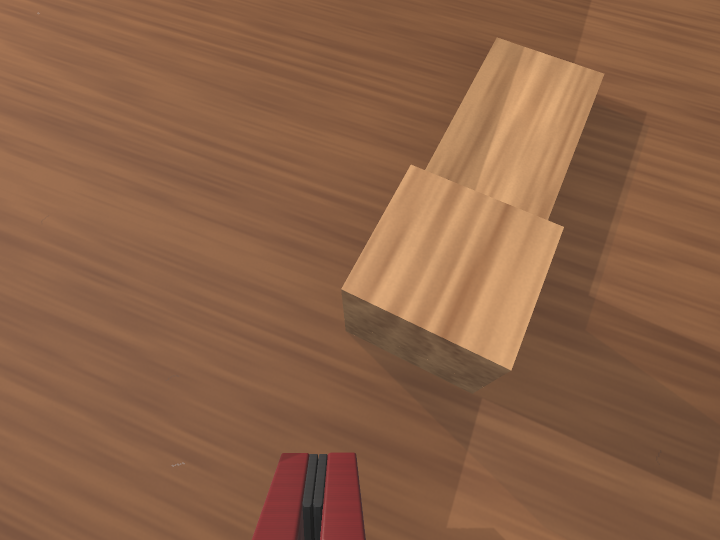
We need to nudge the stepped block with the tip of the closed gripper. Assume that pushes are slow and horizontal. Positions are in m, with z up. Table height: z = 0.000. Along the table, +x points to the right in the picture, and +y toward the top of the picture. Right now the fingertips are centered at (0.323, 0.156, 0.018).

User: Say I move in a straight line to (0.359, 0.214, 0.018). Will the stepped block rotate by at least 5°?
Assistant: No

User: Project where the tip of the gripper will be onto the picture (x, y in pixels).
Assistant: (447, 270)

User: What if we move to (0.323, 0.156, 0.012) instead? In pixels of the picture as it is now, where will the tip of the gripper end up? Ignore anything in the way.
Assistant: (321, 483)
